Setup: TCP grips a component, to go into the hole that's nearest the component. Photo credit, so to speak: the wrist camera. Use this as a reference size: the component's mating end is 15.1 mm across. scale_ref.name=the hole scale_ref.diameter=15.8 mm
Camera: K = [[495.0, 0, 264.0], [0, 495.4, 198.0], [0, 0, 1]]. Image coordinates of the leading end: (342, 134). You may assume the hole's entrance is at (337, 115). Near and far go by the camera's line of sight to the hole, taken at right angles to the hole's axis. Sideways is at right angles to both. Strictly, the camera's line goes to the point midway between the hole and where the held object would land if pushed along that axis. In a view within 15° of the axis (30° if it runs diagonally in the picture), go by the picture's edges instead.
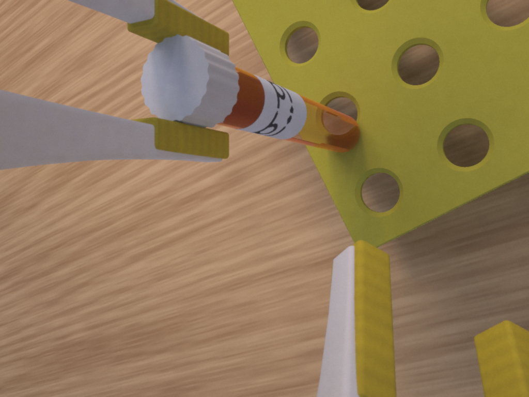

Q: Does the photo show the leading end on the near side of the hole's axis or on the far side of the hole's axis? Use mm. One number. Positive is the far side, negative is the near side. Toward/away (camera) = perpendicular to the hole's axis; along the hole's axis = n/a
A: -5
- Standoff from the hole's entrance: 0 mm
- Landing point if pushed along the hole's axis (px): (342, 134)
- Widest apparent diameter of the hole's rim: 40 px
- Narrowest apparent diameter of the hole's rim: 36 px
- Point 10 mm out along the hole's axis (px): (328, 111)
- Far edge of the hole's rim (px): (320, 109)
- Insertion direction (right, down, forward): [0.48, 0.00, 0.87]
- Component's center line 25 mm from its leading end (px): (318, 126)
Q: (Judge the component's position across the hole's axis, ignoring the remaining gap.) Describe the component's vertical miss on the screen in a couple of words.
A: Too far down
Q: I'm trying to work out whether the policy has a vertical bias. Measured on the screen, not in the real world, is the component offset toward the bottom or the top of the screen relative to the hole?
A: Bottom
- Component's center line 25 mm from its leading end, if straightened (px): (318, 126)
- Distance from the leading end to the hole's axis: 8 mm
